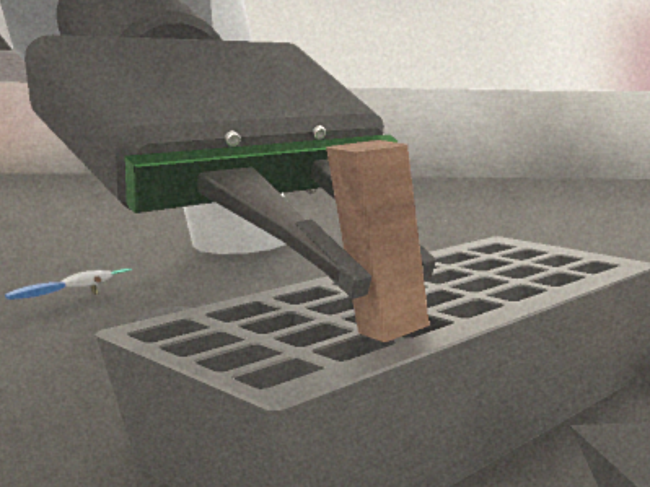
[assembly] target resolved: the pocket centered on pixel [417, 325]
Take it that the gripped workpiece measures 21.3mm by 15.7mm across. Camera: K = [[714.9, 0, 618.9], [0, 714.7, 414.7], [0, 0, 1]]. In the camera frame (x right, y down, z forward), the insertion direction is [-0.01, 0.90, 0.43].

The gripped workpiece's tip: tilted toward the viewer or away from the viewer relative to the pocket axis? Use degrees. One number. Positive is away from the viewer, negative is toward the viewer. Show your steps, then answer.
If it were straight, the gripped workpiece would be seen about 72° from end-on
It's seen about 69° from end-on
Its top leans 72 - 69 = 3° toward the viewer, so its tip points away from the viewer
=> 3

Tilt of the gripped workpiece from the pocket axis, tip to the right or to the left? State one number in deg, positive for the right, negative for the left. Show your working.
Tip at (394, 328)
50 mm back along its center line: (373, 187)
If it were straight, that would be at (375, 186)
The difference has a component of 2.1 px to the left
At about 3.14 px/mm, that's 2.1 / 3.14 = 0.7 mm
Its top leans asin(0.7 / 50) = 1° that way, so its tip points to the right
=> 1

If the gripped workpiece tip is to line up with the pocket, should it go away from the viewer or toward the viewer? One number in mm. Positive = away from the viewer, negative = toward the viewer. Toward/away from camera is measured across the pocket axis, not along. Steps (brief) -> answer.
Tip at (394, 328), pocket at (417, 325)
Gap along the axis ≈ 2.4 mm
Pushed straight in, it lands at (395, 335)
Its miss has a component of 7.5 px toward the viewer
Scale that way ≈ 0.85 px/mm
Offset = 7.5 / 0.85 = 8.8 mm
=> 8.8

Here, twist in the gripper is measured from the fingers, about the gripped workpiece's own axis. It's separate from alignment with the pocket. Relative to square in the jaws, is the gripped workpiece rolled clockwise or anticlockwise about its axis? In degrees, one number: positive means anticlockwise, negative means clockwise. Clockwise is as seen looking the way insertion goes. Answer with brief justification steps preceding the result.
Across its tip, its midline runs from (370, 337) to (416, 320)
Square in the fingers, that would run from (370, 337) to (416, 320)
So it's rolled about 0°
=> 0
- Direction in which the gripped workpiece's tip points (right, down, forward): [-0.01, 0.88, 0.48]
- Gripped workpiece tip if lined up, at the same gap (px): (416, 319)
